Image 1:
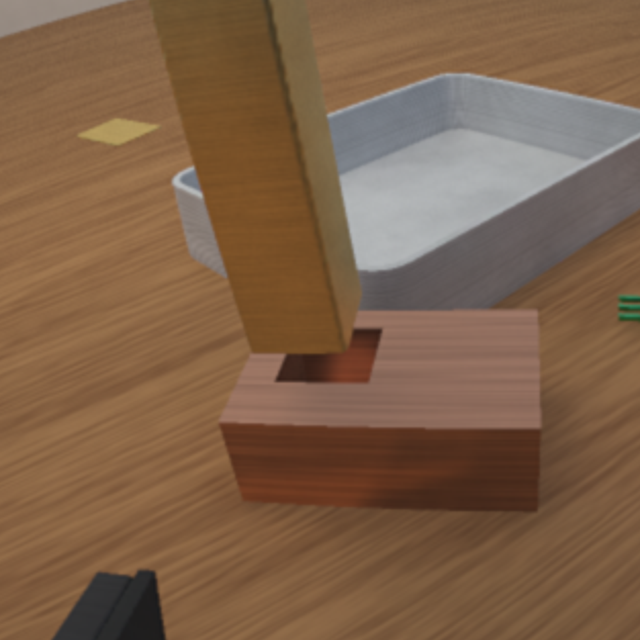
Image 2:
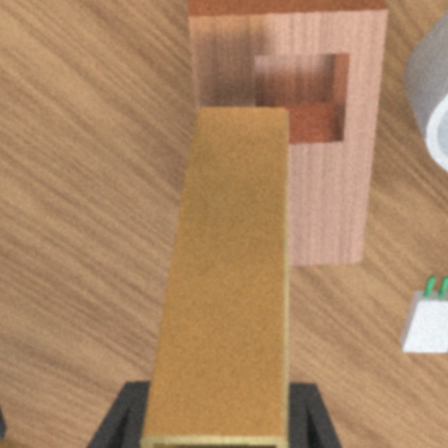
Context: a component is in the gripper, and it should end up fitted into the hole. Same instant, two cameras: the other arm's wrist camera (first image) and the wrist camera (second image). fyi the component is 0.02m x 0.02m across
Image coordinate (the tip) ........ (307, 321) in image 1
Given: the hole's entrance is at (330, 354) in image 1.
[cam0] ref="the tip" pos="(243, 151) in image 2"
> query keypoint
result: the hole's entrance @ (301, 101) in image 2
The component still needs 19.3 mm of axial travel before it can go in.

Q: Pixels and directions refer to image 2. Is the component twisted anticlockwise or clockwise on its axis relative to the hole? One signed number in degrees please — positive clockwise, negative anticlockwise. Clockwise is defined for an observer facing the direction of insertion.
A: 0
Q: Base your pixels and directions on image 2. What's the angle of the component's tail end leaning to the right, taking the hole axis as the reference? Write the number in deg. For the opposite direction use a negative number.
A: -5
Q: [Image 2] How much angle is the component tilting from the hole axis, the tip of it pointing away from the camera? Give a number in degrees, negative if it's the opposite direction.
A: 2
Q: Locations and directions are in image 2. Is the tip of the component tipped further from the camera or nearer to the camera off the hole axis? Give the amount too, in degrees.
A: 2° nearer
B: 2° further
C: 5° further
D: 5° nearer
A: B
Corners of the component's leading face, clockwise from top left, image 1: (273, 292), (363, 289), (346, 352), (249, 354)
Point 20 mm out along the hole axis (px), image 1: (317, 280)
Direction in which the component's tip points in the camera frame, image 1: [0.13, 0.79, 0.60]
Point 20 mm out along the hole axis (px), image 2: (311, 145)
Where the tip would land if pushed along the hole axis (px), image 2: (238, 108)
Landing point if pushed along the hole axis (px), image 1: (321, 394)
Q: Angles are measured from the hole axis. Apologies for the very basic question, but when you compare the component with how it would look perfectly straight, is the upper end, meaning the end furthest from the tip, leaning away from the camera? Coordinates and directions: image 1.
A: No
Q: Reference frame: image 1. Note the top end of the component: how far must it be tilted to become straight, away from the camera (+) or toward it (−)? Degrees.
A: 5°
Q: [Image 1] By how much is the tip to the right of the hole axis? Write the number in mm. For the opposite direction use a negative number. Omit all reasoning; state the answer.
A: -3.6
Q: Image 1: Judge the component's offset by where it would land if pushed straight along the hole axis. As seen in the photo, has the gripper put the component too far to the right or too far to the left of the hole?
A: It has put it too far to the left.
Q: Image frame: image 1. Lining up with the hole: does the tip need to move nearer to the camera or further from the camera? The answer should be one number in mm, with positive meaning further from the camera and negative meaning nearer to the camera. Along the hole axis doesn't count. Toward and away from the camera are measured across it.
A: 14.6
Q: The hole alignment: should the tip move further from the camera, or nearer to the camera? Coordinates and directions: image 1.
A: Further
